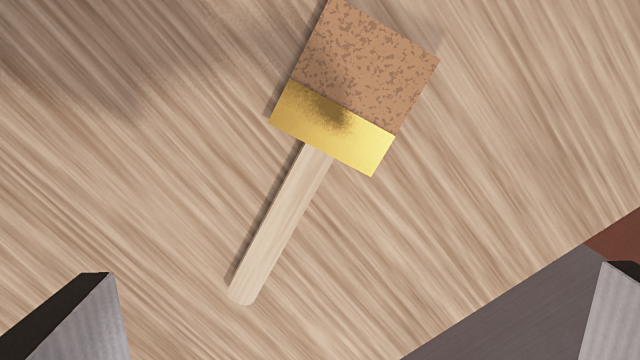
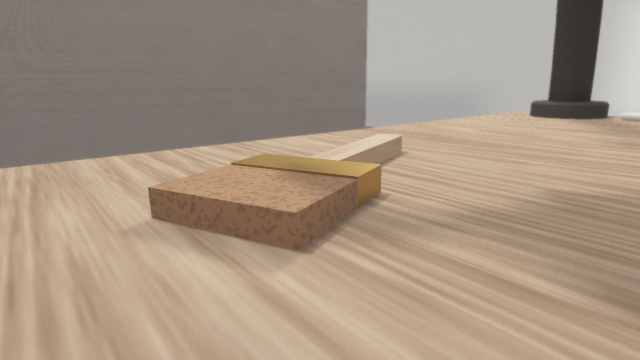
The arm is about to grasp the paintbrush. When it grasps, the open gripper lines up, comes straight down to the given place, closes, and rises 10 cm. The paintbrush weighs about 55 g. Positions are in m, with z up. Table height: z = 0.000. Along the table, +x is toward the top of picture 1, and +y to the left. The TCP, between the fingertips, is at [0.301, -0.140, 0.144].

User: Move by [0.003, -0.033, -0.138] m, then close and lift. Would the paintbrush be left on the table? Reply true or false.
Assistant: true
